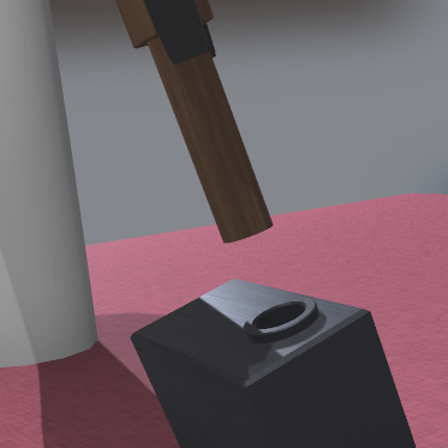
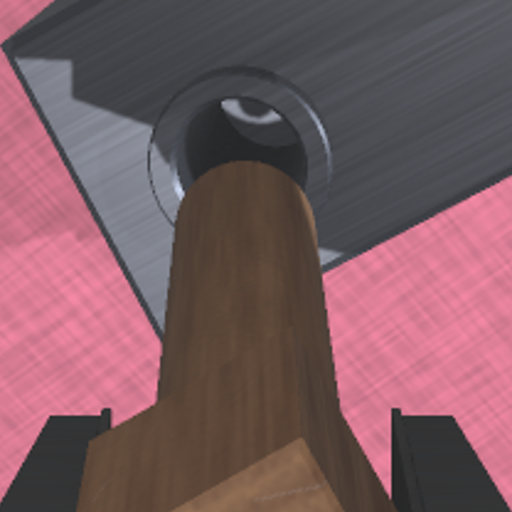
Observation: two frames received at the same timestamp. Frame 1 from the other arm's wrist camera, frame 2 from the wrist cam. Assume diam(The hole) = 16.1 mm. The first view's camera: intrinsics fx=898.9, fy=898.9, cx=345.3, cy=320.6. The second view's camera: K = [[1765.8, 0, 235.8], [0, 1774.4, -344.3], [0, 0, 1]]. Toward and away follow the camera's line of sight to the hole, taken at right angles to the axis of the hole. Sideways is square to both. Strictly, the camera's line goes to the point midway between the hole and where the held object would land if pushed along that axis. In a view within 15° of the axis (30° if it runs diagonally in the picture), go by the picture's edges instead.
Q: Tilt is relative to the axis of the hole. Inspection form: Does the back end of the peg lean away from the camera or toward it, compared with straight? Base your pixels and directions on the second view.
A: The back end leans 4° toward the camera.
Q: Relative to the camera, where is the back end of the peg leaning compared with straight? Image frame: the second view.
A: Toward the camera
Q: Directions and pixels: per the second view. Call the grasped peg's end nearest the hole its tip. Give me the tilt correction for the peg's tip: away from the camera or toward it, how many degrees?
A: Toward the camera, 4°
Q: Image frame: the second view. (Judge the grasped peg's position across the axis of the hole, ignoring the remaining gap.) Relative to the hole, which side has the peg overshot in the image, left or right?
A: Right
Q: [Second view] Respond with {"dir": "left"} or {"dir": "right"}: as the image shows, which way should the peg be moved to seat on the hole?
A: {"dir": "left"}
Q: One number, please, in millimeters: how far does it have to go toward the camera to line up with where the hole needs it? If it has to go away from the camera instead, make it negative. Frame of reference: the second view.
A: -2 mm
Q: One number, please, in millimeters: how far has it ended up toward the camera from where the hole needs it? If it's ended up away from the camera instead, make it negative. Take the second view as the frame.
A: +2 mm
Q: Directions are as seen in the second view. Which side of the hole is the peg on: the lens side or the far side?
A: the lens side
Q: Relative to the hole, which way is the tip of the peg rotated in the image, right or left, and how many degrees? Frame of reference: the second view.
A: Left, 7 degrees
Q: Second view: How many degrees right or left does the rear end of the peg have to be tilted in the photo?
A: 7° left.
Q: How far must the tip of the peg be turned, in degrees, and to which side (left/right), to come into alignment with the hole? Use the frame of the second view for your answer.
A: 7 degrees, right
